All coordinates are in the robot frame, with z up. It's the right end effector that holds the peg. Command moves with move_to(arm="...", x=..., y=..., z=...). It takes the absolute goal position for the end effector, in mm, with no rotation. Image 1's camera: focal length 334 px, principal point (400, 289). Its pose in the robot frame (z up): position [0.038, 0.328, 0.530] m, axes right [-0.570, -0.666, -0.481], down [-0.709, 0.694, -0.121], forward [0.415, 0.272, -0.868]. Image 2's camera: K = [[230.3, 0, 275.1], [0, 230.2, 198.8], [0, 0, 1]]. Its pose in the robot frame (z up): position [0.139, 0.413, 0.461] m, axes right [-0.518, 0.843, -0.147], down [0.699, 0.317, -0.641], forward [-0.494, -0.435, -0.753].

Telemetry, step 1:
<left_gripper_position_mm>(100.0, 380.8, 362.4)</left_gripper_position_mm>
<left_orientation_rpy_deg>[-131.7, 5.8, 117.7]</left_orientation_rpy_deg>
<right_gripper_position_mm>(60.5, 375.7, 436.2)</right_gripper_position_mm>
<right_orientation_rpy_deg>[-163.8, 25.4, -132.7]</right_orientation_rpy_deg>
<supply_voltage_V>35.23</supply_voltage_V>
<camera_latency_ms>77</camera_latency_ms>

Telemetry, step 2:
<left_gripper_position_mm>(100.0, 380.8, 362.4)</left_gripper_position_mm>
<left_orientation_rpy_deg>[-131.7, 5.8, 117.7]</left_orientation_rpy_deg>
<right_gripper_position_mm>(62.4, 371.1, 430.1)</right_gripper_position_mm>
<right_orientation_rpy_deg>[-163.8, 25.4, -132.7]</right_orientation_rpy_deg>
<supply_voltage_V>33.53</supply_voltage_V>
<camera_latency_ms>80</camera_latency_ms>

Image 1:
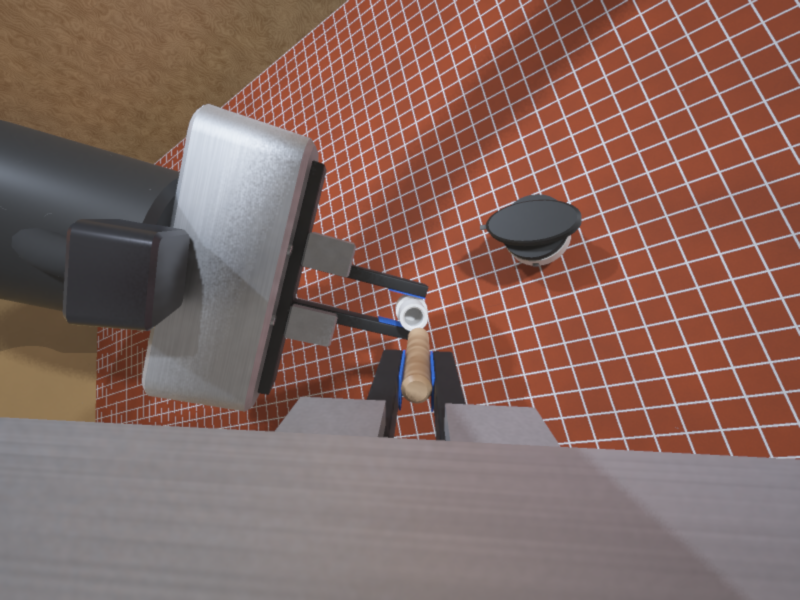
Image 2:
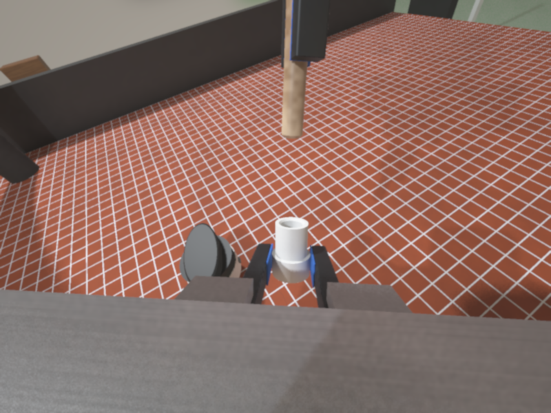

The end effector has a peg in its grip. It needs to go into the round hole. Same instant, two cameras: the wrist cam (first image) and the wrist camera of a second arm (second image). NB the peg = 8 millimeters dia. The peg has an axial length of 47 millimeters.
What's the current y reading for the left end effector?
380.8 mm
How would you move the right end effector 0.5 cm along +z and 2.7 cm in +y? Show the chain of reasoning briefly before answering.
Now at (62.4, 371.1, 430.1)
Move by (0.0, 27.0, 5.0)
x: 62.4 + 0.0 = 62.4
y: 371.1 + 27.0 = 398.1
z: 430.1 + 5.0 = 435.1
=> move_to(arm="right", x=62.4, y=398.1, z=435.1)
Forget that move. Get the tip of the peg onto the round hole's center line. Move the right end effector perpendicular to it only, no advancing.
move_to(arm="right", x=61.2, y=371.0, z=429.3)
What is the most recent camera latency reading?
80 ms
